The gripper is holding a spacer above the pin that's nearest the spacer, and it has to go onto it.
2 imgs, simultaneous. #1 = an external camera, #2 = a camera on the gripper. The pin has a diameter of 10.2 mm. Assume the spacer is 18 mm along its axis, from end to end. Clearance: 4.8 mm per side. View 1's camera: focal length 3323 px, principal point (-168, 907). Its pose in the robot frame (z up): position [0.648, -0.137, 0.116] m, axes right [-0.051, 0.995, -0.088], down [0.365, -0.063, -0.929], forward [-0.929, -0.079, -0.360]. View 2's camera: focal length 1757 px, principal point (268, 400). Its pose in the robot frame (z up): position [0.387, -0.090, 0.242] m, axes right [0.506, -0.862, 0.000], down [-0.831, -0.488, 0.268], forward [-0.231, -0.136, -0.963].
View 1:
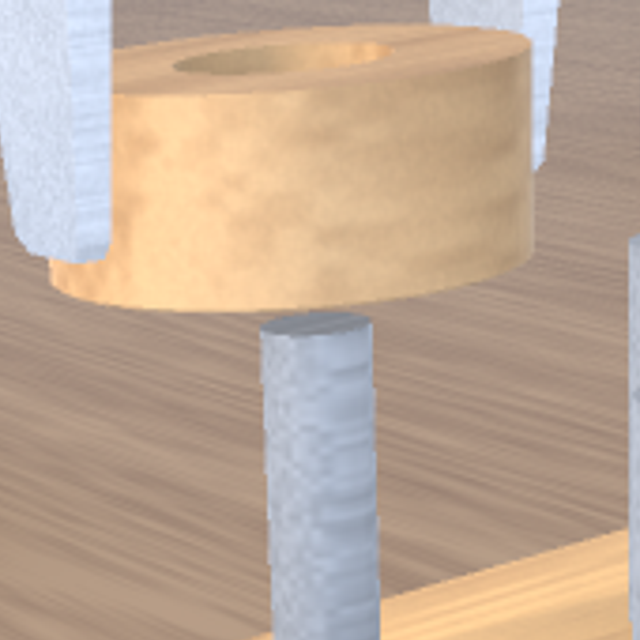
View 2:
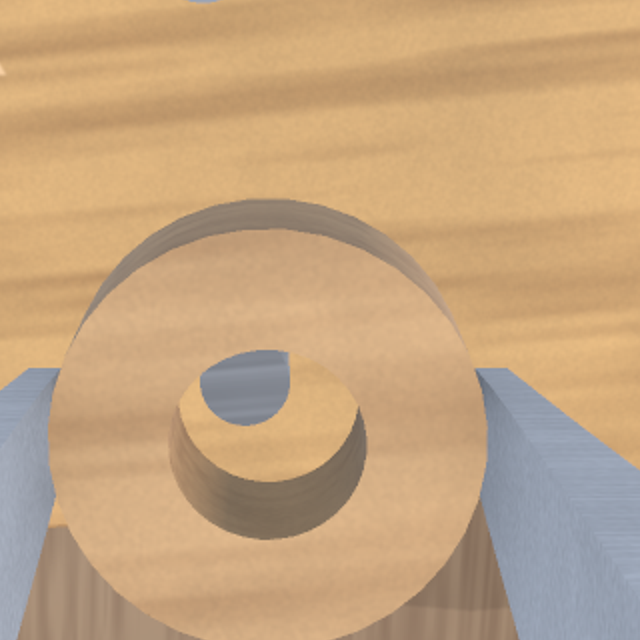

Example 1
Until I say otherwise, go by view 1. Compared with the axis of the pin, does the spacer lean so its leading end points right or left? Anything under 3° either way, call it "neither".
neither
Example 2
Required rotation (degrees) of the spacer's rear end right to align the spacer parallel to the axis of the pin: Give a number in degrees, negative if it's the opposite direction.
0
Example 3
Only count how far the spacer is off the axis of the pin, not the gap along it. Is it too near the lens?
Yes
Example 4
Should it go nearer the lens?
No
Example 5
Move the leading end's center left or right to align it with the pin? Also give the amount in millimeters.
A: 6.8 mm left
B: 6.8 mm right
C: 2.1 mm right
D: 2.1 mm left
C
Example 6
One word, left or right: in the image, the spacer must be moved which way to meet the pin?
right
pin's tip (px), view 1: (315, 324)
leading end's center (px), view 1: (289, 264)
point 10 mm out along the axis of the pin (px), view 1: (311, 215)
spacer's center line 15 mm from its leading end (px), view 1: (283, 96)
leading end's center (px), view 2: (268, 396)
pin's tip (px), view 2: (245, 382)
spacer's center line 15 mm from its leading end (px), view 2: (267, 436)
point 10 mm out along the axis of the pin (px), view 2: (243, 406)
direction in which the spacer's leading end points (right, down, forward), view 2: [0.01, -0.27, 0.96]
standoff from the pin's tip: 5.9 mm
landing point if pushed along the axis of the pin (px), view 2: (268, 382)
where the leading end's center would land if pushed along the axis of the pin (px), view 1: (292, 329)
